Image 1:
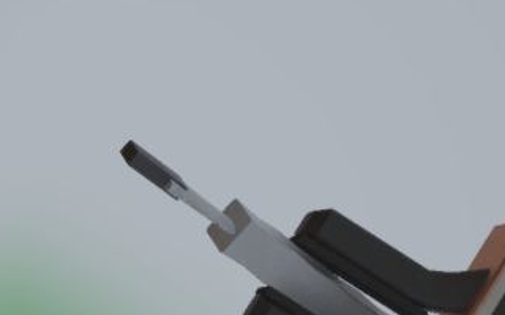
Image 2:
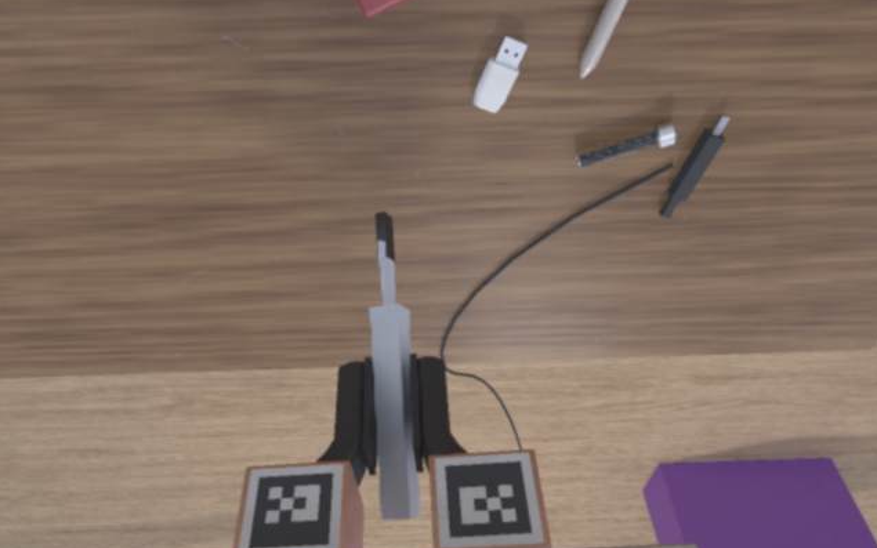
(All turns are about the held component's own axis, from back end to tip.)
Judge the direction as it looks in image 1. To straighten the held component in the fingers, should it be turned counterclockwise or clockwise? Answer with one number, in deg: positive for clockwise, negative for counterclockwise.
-19

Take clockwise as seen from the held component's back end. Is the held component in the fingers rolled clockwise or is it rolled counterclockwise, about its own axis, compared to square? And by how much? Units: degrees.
Counterclockwise, 19°

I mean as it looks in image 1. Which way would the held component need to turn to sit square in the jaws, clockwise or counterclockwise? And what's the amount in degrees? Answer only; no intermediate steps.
Counterclockwise, 19°

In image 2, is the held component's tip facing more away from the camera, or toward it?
Away
